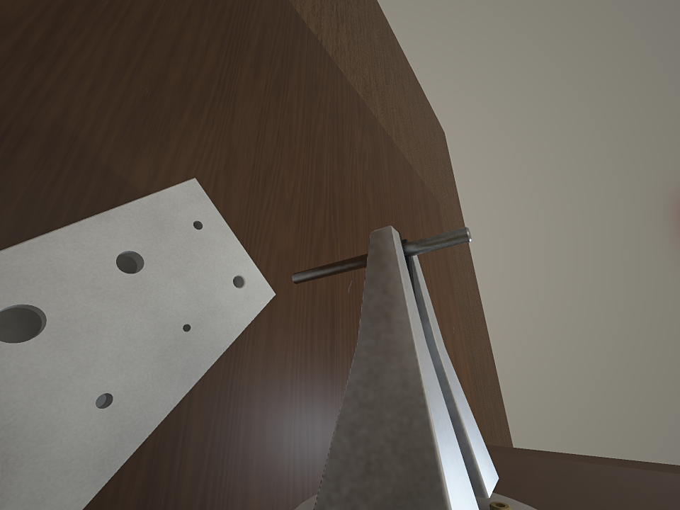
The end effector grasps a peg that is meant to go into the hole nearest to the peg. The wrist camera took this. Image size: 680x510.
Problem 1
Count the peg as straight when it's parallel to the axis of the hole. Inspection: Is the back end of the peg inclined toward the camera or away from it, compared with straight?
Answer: The back end is inclined 2° away from the camera.
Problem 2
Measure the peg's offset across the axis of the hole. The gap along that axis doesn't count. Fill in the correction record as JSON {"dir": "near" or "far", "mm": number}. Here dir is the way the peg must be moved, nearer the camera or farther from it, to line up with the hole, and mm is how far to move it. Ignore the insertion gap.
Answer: {"dir": "far", "mm": 4}
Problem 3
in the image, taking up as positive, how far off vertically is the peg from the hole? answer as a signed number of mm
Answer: -6 mm
